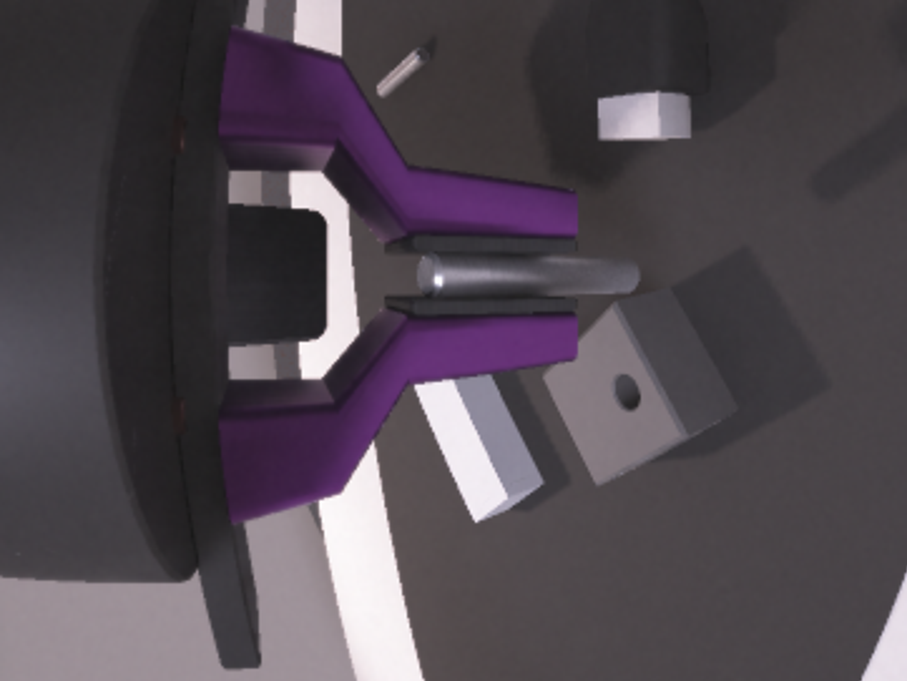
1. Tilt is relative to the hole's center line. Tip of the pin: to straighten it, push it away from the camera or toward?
Toward
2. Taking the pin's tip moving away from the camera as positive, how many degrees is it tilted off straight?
8°
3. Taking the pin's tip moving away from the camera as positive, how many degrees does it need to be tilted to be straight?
-8°
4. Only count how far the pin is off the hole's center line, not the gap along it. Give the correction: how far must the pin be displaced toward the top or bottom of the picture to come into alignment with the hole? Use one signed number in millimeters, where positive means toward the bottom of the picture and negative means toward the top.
+21.9 mm
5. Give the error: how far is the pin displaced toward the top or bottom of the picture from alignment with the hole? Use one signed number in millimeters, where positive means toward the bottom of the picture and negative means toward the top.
-21.9 mm
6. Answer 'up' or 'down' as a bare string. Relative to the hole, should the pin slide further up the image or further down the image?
down
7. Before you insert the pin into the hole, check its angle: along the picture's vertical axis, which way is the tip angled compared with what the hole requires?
Down
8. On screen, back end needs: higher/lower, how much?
Lower, 7°
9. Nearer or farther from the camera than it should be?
nearer
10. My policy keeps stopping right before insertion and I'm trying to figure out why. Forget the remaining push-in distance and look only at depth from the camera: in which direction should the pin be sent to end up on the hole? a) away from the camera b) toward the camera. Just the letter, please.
a
